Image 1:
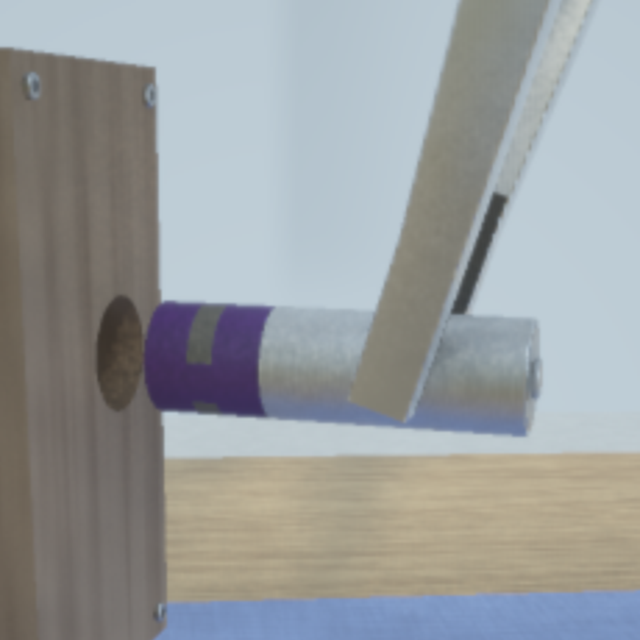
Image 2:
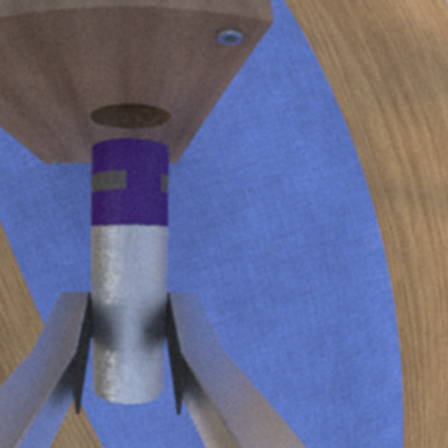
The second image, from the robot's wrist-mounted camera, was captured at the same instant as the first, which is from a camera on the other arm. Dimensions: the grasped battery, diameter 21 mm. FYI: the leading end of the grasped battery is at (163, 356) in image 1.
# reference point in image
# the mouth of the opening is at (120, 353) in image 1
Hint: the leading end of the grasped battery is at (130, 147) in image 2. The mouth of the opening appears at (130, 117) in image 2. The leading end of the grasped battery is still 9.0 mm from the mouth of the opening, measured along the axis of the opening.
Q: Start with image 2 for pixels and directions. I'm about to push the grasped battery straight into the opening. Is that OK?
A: Yes. It's lined up and straight, so slide it straight in.
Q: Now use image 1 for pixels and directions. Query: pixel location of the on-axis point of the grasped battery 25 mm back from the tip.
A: (289, 363)
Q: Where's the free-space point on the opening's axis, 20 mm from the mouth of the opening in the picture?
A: (218, 359)
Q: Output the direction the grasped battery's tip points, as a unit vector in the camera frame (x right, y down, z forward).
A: [-0.96, -0.08, 0.26]
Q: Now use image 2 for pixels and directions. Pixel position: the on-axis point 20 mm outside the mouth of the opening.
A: (129, 185)
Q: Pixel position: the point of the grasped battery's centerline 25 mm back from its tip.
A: (129, 235)
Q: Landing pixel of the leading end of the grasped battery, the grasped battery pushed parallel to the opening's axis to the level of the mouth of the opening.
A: (130, 117)
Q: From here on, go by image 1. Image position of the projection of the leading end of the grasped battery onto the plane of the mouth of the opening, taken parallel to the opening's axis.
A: (120, 353)
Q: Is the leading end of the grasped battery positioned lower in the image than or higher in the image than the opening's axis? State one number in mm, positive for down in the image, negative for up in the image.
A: 0
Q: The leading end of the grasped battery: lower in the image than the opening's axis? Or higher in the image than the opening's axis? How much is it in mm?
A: 0 mm
